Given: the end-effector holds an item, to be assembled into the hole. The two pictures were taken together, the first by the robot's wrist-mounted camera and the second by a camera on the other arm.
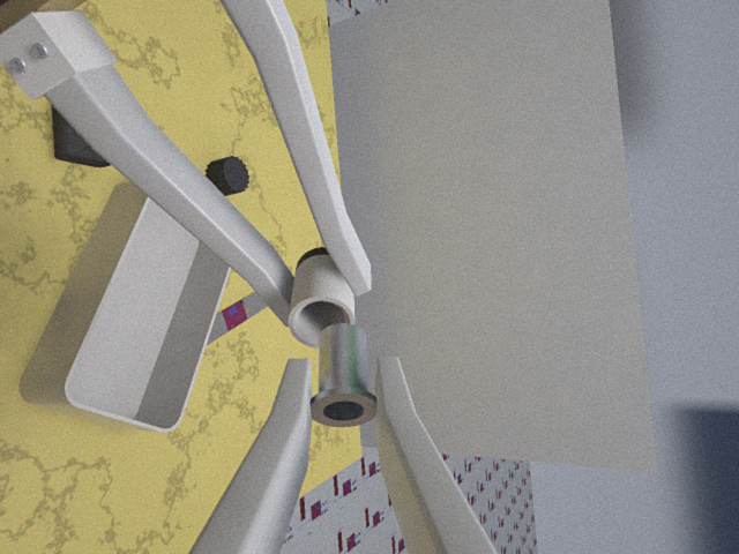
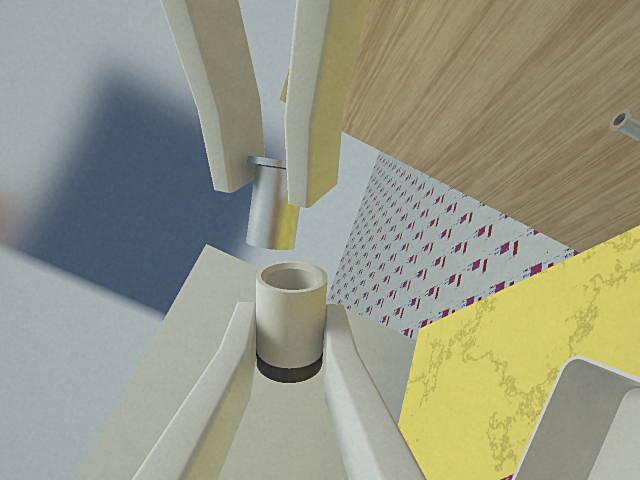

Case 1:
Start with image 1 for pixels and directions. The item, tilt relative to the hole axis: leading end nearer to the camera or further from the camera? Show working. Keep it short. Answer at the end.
If it were straight, the item would be seen about 40° from end-on
It's seen about 54° from end-on
Its back end leans 54 - 40 = 14° further from the camera, so its leading end points nearer to the camera
=> Nearer

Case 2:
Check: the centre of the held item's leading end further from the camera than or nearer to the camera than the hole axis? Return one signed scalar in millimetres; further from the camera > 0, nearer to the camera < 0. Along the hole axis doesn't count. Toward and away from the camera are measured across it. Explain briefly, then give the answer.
Image 1: leading end at [342, 337], hole at [321, 323]
Image 2: leading end at [270, 244], hole at [292, 275]
Let g be the gap along the axis, d the offset away from image 1's camera, and s the offset to the right in image 1
s ≈ 7.2 mm
In image 1 it looks 4.3 mm out along the axis: 0.62 g + 0.78 d - 0.03 s = 4.3
In image 2 it looks 9.6 mm out along the axis: 0.9 g + 0.38 d + 0.23 s = 9.6
Solving: g = 9.6 mm, d = -1.8 mm
=> -1.8
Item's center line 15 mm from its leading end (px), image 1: [343, 376]
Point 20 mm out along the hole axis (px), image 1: [319, 363]
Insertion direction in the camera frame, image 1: [-0.05, -0.55, 0.84]
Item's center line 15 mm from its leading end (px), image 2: [276, 198]
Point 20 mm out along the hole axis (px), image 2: [293, 216]
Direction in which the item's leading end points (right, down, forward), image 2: [-0.15, 0.98, 0.14]
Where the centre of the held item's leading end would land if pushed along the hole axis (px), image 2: [270, 272]
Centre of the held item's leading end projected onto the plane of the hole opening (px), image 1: [342, 319]

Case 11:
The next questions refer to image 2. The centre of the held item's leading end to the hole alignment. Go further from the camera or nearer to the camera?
Nearer

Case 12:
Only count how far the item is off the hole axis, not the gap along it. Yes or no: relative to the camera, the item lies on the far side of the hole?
Yes

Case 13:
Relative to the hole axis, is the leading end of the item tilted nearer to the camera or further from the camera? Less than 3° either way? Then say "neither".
Nearer
